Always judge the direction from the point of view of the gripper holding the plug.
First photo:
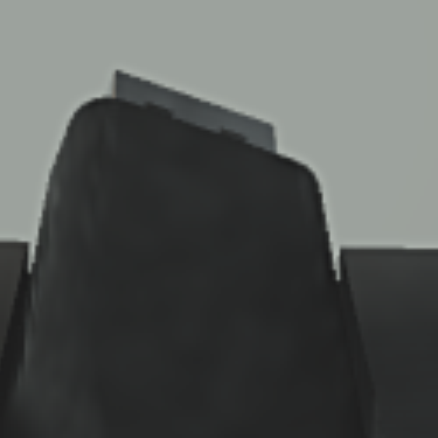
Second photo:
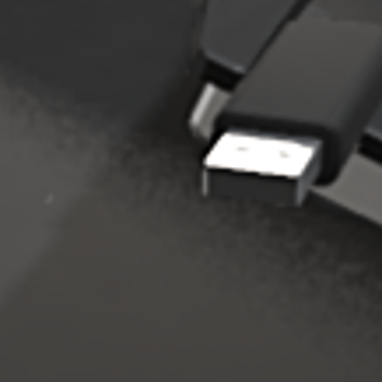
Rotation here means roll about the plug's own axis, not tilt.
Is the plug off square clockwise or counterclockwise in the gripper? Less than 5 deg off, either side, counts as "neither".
Clockwise
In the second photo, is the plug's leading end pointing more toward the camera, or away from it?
Toward
